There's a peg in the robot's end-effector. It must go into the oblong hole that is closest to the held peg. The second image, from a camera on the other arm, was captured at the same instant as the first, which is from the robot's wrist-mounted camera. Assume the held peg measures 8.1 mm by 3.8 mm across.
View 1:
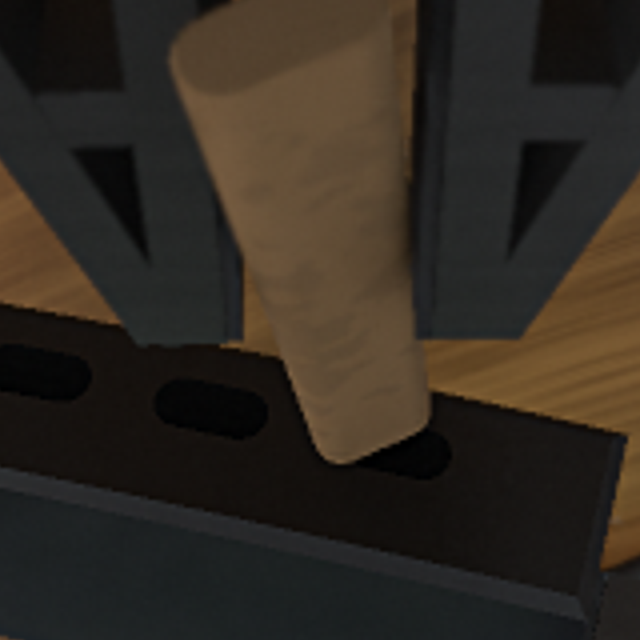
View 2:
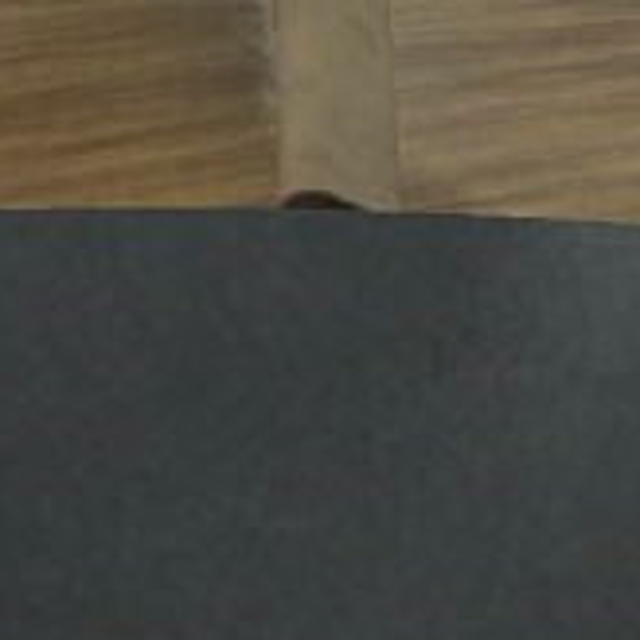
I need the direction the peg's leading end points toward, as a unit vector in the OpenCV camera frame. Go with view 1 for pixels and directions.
[0.09, 0.06, 0.99]
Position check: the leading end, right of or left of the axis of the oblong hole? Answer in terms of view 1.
Left
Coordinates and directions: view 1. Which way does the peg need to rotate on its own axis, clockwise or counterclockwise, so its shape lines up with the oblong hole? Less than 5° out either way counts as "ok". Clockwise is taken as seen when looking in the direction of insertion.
Clockwise
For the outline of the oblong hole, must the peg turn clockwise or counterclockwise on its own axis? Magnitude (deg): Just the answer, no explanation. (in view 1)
38° clockwise
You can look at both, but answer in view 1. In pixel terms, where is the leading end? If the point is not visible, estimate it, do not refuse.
(372, 423)
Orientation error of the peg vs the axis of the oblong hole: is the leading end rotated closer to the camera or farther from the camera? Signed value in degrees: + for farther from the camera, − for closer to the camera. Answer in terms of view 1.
13
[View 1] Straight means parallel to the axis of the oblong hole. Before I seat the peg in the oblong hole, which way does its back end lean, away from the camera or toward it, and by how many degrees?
Toward the camera, by 13 degrees.
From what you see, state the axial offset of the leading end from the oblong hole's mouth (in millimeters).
5.7
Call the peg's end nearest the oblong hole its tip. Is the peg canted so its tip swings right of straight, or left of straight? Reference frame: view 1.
Right
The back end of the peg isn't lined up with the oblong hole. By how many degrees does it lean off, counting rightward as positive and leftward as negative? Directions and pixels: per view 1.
-3°
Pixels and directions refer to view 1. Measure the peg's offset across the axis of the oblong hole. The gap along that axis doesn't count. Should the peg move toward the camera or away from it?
away
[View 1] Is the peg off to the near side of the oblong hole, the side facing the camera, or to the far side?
near
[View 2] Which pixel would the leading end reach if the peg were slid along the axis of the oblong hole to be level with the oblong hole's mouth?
(346, 294)
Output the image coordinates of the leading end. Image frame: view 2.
(341, 223)
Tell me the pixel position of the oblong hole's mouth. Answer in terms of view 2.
(364, 310)
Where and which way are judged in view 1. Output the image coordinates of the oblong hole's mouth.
(392, 447)
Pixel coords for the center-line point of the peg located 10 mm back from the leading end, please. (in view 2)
(336, 86)
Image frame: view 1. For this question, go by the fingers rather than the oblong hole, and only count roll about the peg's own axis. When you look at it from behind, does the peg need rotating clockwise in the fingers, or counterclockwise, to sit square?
clockwise
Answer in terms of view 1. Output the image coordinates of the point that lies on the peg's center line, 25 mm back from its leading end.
(345, 308)
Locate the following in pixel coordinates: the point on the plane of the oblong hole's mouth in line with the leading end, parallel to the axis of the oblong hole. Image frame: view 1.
(373, 460)
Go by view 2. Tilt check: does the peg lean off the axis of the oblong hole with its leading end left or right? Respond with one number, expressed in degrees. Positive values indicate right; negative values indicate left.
-2
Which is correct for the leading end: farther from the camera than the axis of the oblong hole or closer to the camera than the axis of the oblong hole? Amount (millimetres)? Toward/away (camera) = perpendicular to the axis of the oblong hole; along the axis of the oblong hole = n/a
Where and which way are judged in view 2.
1.4 mm closer
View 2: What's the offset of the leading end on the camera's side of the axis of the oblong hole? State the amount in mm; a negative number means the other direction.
1.4
